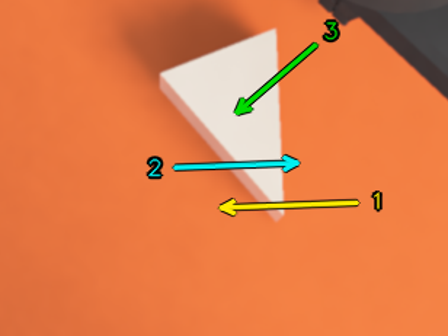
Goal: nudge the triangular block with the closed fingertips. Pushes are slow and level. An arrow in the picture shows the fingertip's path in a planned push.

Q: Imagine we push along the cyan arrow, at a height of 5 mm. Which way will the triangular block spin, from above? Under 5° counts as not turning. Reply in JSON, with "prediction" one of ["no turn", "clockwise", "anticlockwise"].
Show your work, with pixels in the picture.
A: The push goes from [175, 167] to [296, 163].
In the picture, it goes mostly right.
The center of mass is at [237, 112]. Projected to the push's height, it's at [235, 116].
The push's line passes below the center of mass.
Pushing right, below the center of mass, turns it counterclockwise.
Answer: {"prediction": "anticlockwise"}
